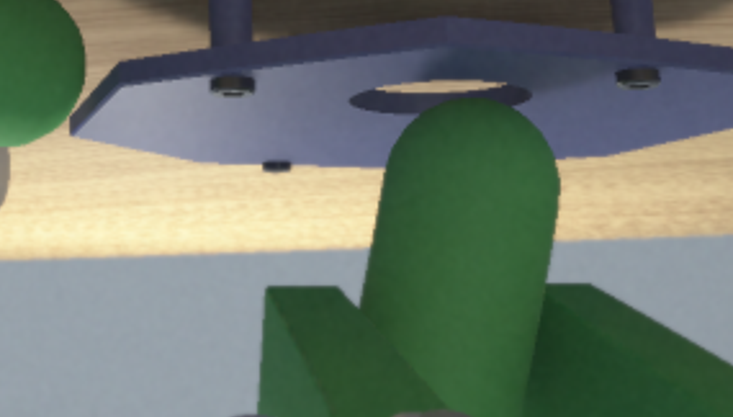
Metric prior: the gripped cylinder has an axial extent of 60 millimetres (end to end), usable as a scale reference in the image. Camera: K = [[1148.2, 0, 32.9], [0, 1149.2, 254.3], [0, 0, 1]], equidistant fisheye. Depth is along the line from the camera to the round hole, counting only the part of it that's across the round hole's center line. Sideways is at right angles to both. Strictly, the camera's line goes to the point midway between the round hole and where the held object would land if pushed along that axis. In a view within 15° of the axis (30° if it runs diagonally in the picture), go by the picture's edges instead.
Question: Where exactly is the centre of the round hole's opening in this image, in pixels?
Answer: [440, 99]
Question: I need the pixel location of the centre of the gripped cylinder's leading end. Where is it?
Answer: [485, 102]
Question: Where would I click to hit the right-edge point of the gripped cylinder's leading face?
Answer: [502, 105]
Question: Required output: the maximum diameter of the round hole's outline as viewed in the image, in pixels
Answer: 184 px
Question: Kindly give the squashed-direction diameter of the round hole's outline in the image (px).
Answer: 33 px
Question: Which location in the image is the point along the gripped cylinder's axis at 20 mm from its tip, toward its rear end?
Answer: [458, 262]
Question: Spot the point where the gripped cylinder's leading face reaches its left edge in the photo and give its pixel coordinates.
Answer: [468, 99]
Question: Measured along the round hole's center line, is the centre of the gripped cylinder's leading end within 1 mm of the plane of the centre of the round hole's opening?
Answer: yes
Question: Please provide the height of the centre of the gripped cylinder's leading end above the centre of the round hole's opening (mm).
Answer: 0.6 mm
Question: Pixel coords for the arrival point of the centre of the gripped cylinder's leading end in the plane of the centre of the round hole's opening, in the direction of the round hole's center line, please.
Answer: [485, 97]
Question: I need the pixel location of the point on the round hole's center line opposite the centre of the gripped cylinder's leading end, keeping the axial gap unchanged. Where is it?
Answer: [440, 104]
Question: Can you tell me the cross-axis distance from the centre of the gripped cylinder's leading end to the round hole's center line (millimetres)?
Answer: 5.6 mm
